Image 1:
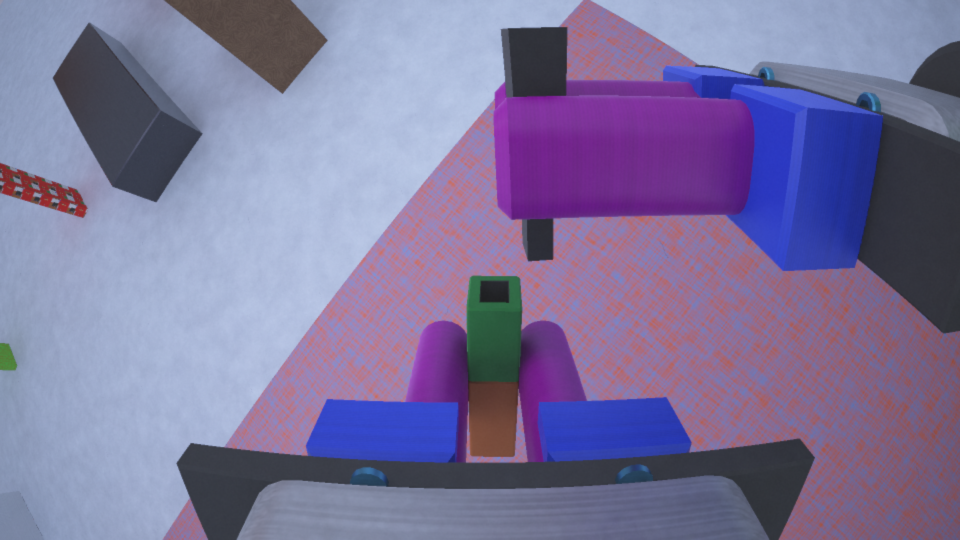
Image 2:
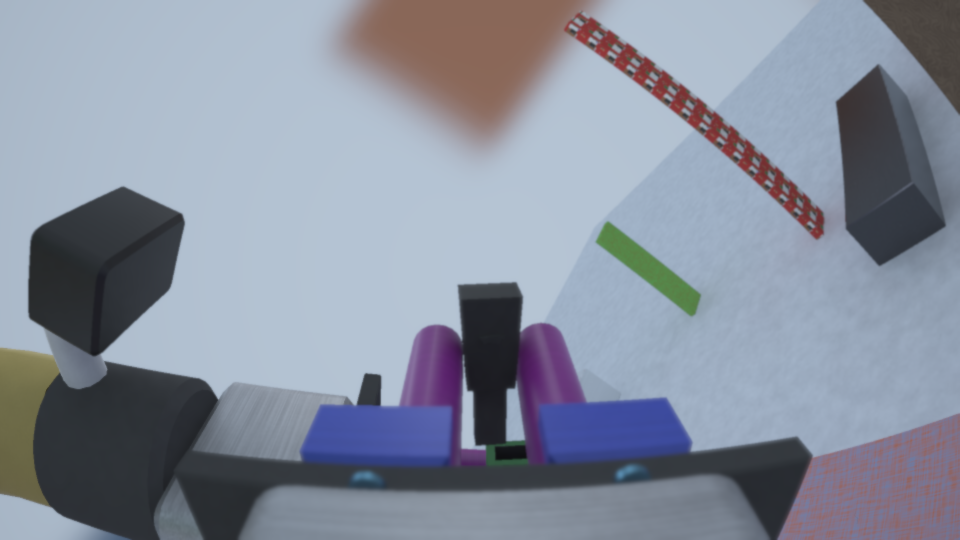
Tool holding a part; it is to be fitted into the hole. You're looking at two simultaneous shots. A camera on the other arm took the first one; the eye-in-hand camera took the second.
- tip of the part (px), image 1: [537, 252]
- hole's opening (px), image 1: [494, 291]
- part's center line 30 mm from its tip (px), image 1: [533, 75]
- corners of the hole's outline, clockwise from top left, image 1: [481, 280], [508, 280], [509, 302], [479, 302]
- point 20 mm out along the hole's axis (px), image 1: [495, 191]
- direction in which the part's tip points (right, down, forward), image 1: [0.06, 0.90, 0.44]
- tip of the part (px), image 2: [489, 439]
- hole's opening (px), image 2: [511, 452]
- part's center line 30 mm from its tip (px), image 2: [489, 324]
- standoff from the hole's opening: 11.0 mm
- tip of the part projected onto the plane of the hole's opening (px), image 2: [490, 472]
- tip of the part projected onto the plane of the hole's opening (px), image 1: [534, 306]
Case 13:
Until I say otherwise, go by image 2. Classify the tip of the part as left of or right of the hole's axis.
left
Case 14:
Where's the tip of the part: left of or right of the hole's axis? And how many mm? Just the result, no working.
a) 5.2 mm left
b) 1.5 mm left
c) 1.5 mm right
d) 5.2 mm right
a
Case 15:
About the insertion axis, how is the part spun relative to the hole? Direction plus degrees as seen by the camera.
CCW 5°
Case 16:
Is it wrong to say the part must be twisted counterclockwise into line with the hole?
Yes
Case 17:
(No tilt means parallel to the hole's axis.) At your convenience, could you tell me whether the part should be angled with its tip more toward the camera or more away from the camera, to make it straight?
Away
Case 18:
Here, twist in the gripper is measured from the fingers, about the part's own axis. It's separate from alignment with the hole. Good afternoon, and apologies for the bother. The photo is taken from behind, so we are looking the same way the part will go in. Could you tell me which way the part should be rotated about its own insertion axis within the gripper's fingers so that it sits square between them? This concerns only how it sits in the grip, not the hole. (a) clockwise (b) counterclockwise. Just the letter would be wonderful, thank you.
a
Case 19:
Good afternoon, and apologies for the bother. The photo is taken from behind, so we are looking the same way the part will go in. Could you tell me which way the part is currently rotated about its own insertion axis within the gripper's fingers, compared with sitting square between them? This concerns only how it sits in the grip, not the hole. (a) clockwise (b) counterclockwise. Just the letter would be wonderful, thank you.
b
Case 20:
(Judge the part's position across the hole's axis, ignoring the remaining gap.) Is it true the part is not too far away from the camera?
Yes
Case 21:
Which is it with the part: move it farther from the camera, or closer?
Move it farther from the camera, 7.6 mm.
